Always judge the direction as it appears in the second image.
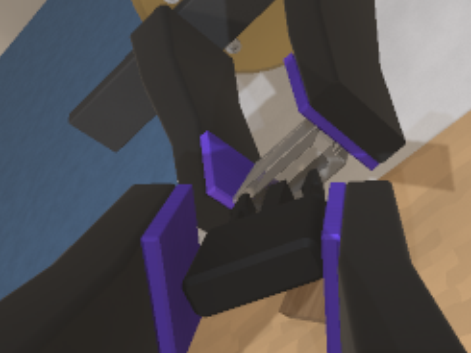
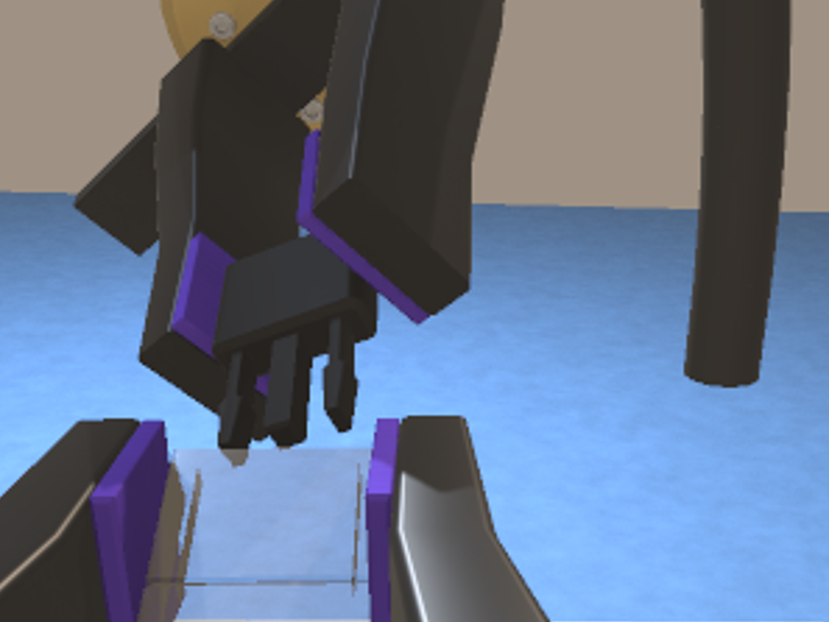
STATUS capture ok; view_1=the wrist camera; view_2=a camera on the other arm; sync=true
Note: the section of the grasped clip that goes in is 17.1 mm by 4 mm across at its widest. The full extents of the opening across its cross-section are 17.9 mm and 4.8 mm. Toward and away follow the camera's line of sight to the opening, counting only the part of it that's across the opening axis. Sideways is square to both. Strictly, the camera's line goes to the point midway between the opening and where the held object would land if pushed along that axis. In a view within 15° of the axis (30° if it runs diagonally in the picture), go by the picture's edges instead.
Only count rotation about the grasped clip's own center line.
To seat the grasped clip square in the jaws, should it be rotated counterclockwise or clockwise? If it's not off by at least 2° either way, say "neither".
Counterclockwise
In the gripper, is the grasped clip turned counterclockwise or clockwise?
Clockwise
